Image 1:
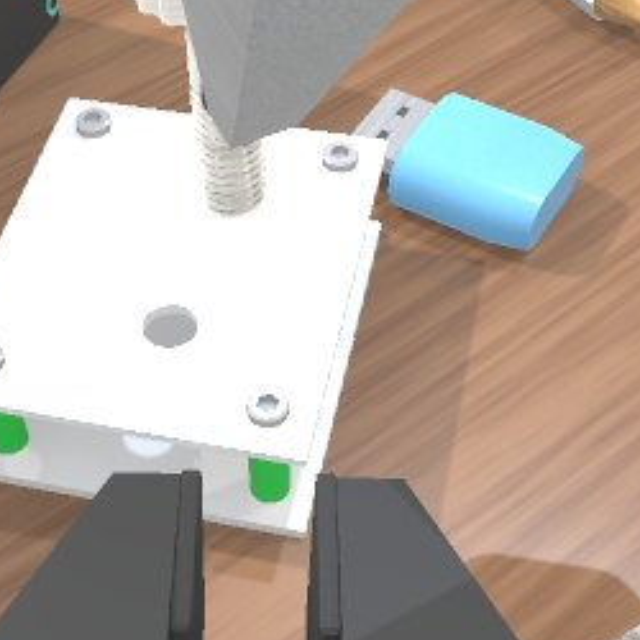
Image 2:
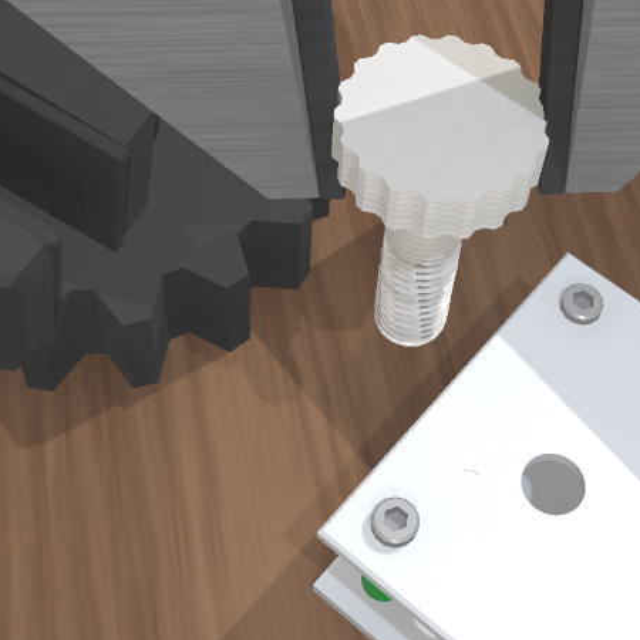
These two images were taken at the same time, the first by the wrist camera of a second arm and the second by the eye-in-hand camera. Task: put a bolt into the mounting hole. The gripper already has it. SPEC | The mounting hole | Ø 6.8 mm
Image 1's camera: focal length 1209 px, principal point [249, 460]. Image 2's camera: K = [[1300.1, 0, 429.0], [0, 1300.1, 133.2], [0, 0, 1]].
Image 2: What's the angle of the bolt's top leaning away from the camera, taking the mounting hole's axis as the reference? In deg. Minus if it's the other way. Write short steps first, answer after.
Lower end at [409, 316]
20 mm back along its center line: [434, 167]
If it were straight, that would be at [434, 167]
The difference has a component of 0.0 px toward the camera
At about 11.45 px/mm, that's 0.0 / 11.45 = 0.0 mm
Its top leans asin(0.0 / 20) = 0° that way
So: 0
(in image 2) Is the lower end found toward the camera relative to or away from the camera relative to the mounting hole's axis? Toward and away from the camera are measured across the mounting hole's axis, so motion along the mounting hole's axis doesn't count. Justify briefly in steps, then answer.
Image 2: lower end at [409, 316], mounting hole at [553, 483]
Image 1: lower end at [232, 196], mounting hole at [170, 326]
Let g be the gap along the axis, d the offset away from image 2's camera, and s the offset to the right in image 2
s ≈ -16.8 mm
In image 2 it looks 7.4 mm out along the axis: 0.44 g + 0.89 d + 0.12 s = 7.4
In image 1 it looks 10.5 mm out along the axis: 0.66 g - 0.01 d + 0.75 s = 10.5
Solving: g = 34.9 mm, d = -6.7 mm
So: Toward
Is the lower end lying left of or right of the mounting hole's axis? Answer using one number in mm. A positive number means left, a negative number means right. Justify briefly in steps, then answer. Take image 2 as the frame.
Lower end at [409, 316], mounting hole at [553, 483]
Gap along the axis ≈ 34.6 mm
Pushed straight in, it lands at [380, 491]
Its miss has a component of 163.7 px left
Scale that way ≈ 9.77 px/mm
Offset = 163.7 / 9.77 = 16.8 mm
So: 16.8
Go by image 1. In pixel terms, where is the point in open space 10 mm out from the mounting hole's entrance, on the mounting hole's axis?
[162, 266]
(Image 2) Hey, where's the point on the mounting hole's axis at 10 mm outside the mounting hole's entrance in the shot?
[570, 441]
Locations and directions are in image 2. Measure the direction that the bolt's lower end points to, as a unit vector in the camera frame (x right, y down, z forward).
[-0.10, 0.62, 0.77]
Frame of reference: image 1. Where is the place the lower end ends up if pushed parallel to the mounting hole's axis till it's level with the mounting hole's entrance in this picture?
[245, 431]
